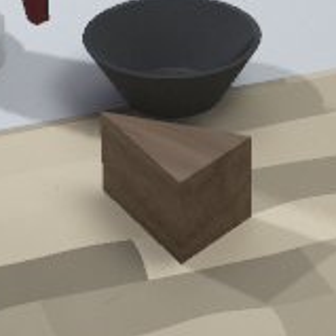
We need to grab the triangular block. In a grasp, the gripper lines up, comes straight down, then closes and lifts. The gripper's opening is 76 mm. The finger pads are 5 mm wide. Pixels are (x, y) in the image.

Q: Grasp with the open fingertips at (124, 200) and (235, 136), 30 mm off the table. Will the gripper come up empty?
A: No.
